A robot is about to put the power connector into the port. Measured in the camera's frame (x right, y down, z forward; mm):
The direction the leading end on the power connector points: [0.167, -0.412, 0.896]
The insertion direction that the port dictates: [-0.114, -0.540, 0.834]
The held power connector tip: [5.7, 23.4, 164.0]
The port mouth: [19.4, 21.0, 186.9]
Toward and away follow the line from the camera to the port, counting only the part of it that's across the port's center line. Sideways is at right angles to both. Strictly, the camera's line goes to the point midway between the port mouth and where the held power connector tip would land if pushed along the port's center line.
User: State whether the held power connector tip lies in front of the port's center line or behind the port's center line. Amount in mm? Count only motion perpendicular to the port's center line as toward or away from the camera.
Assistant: 13.9 mm in front

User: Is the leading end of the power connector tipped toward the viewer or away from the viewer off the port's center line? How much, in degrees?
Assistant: 12.0 degrees away

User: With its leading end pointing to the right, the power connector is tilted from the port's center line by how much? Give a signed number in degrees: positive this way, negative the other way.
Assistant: 13.7

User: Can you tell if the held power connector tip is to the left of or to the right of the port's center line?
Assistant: left
